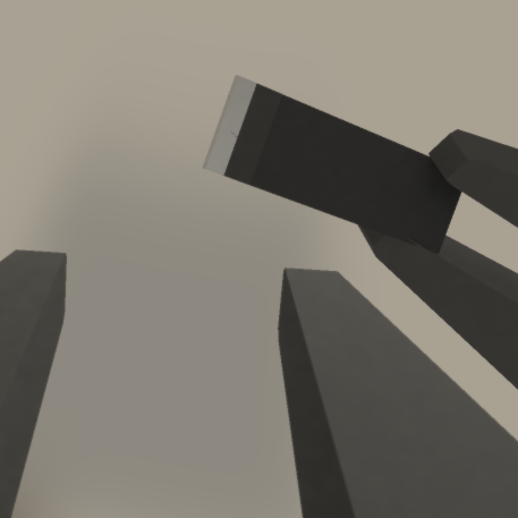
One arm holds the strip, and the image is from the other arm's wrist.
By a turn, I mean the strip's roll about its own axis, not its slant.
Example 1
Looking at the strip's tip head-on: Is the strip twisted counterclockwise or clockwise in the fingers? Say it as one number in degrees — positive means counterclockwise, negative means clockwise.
31
